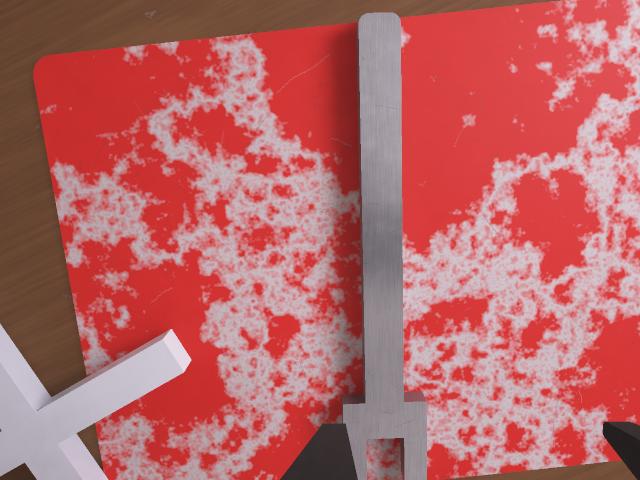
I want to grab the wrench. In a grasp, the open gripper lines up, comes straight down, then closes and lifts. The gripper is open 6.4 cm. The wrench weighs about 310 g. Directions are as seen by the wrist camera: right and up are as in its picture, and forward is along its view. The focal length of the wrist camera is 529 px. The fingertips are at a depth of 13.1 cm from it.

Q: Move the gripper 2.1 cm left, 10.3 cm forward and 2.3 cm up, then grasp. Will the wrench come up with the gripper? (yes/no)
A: yes

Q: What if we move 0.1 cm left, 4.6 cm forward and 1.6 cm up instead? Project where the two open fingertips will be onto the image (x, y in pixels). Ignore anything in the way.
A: [334, 331] and [525, 330]

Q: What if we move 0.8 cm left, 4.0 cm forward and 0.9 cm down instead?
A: [314, 412] and [512, 411]
